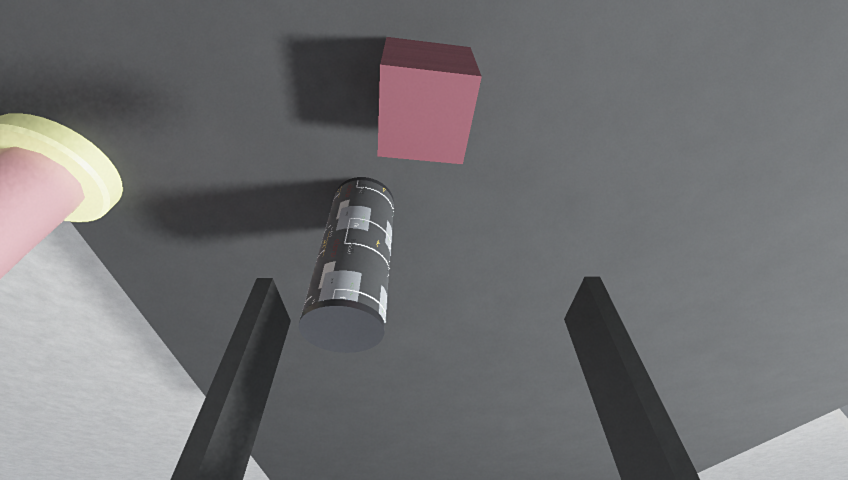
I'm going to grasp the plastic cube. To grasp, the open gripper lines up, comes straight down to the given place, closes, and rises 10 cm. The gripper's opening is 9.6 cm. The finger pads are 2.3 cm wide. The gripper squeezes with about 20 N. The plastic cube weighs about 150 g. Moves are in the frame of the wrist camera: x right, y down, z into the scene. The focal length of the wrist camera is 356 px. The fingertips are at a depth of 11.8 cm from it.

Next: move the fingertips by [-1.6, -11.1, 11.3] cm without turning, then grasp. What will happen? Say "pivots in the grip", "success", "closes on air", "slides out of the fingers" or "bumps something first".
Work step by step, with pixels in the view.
Open fingertips: [327, 97] and [475, 98]
Their height above the table: 2.7 cm
Way in: clear.
The fingers overlap it by 2.8 cm from their tips.
Width at the pads: 5.4 cm
Once gripped, the pads press on it head-on.
Weight: about 150 g
Center of mass: [424, 100], 0.2 cm horizontally from the middle of where it's gripped
The pads can hold that.
Answer: success

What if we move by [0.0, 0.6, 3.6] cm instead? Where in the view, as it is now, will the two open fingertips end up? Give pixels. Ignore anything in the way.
[316, 300] and [538, 299]

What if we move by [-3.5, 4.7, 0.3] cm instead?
[180, 440] and [465, 436]

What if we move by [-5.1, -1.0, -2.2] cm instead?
[58, 278] and [420, 276]

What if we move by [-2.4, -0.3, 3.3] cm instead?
[257, 280] and [485, 279]

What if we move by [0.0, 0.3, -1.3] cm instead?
[264, 318] and [591, 315]

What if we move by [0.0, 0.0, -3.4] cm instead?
[224, 325] and [633, 322]

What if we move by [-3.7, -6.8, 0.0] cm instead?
[170, 92] and [462, 94]
